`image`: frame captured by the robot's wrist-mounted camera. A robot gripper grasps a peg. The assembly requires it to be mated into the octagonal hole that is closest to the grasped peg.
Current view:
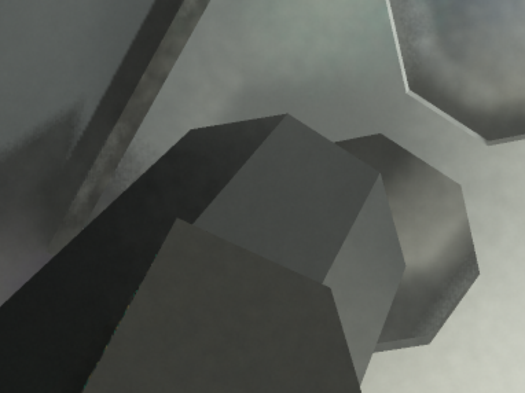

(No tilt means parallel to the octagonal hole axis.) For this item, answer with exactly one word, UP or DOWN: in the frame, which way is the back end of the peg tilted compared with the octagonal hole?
DOWN
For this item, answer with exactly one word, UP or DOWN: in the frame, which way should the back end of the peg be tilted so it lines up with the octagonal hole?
UP
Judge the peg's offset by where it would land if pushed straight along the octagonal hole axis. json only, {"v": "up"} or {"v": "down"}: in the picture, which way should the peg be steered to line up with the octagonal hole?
{"v": "down"}
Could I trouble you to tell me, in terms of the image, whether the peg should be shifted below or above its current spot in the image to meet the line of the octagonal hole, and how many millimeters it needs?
Below, 5.9 mm
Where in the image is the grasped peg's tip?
(276, 234)
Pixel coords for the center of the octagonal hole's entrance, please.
(360, 249)
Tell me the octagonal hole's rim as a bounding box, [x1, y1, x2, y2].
[247, 136, 476, 355]
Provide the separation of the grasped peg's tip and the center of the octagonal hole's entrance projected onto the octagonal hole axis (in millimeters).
12.4
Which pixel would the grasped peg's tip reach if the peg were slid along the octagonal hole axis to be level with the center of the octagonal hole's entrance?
(300, 204)
